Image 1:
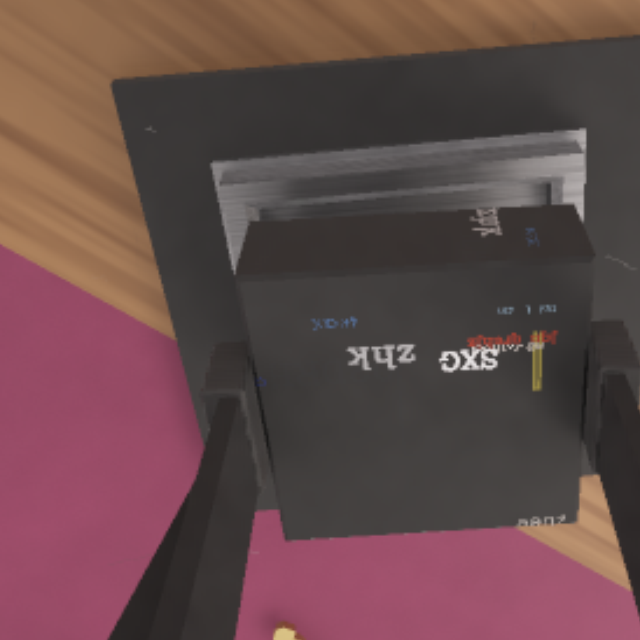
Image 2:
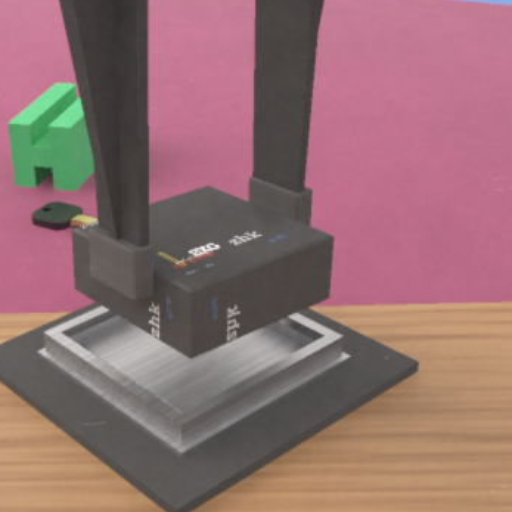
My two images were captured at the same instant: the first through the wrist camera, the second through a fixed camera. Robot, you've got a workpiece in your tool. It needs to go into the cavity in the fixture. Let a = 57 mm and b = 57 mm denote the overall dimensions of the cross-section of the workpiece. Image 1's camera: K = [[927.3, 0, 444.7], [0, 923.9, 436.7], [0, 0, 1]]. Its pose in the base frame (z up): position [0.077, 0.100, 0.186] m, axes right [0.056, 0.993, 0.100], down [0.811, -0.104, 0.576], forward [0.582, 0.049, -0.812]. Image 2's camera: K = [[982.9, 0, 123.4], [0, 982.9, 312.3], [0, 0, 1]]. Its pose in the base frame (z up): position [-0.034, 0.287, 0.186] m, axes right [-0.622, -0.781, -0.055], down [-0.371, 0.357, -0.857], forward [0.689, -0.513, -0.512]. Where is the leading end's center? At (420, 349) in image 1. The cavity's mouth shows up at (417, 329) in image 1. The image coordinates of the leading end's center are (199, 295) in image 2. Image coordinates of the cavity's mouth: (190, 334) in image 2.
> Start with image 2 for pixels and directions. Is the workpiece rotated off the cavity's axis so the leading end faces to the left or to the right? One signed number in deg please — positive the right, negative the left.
-1.3

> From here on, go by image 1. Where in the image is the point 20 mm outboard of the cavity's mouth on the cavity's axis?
(425, 379)

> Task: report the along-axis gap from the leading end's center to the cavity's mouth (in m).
0.0163 m

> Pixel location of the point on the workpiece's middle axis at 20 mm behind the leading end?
(424, 407)

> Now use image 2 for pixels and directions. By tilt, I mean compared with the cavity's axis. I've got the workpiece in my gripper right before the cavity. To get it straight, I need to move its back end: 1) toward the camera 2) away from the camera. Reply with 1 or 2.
1

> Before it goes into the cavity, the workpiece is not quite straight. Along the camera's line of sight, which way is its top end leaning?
Away from the camera

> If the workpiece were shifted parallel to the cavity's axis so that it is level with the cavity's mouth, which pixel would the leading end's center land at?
(200, 339)

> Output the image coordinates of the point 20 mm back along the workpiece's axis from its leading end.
(200, 238)

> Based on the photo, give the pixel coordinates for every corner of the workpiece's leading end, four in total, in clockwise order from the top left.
(78, 291), (207, 245), (325, 300), (190, 359)

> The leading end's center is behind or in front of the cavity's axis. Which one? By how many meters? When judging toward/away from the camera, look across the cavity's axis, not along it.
In front, 0.0034 m

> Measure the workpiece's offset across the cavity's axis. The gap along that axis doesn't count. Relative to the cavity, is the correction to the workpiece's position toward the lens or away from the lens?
Away from the lens

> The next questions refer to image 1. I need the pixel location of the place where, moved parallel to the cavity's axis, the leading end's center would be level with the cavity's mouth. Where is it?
(414, 310)

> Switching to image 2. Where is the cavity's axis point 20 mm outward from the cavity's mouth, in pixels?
(189, 280)
